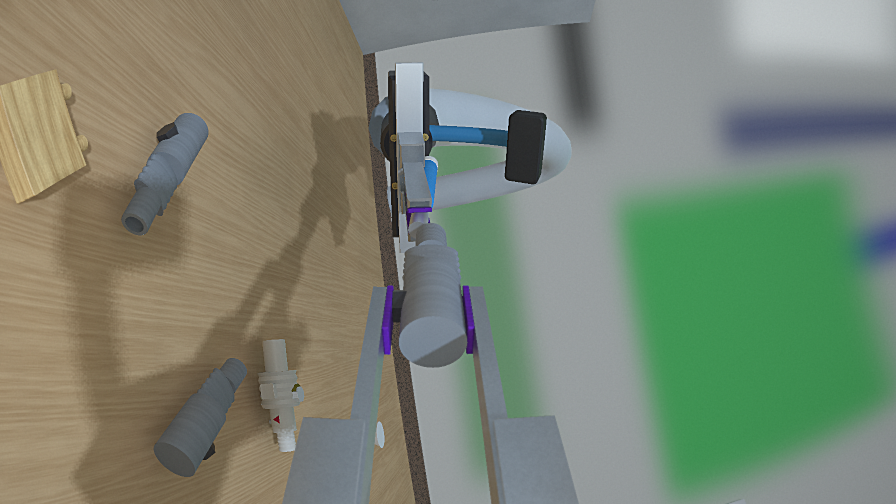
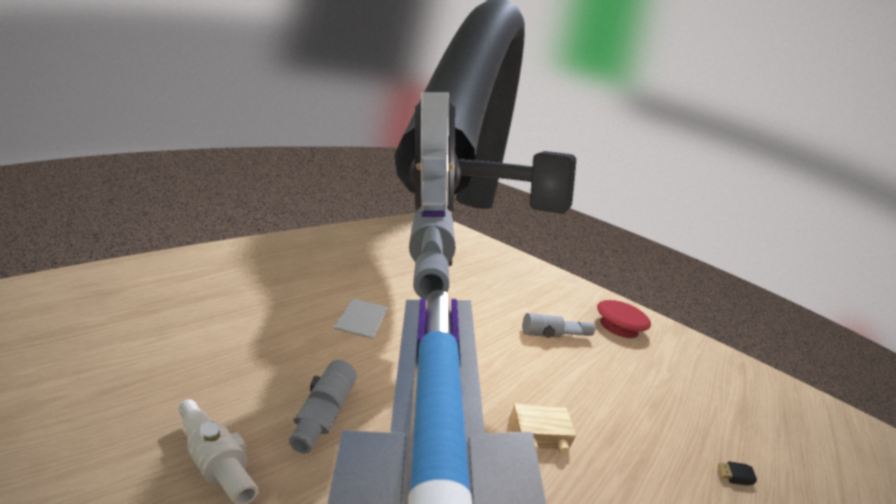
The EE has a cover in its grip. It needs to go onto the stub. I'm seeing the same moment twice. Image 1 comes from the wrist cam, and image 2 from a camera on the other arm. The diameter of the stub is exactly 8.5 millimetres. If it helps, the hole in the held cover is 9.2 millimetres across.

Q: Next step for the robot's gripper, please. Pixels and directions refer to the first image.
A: Swing the cover's tail end 3° left, pivoting on its leading end. Shift the cover 6.3 mm left and 1.8 mm toward the camera. Then push it straight on.
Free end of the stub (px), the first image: (417, 230)
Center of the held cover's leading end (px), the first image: (431, 236)
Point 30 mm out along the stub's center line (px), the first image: (412, 264)
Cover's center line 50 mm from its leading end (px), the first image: (432, 300)
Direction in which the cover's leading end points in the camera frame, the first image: [-0.03, -0.47, 0.88]
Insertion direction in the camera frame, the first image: [0.02, -0.47, 0.88]
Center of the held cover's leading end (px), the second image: (431, 285)
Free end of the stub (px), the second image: (438, 300)
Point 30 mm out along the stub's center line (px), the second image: (437, 270)
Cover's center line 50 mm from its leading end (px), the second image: (432, 237)
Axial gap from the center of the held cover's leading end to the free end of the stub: 0.5 mm
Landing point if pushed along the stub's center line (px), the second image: (431, 285)
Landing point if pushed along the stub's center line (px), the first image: (431, 235)
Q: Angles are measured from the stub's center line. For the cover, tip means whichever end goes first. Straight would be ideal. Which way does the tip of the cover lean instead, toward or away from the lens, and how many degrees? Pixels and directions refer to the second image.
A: Away from the lens, 3°
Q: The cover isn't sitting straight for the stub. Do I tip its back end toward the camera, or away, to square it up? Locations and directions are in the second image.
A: Away
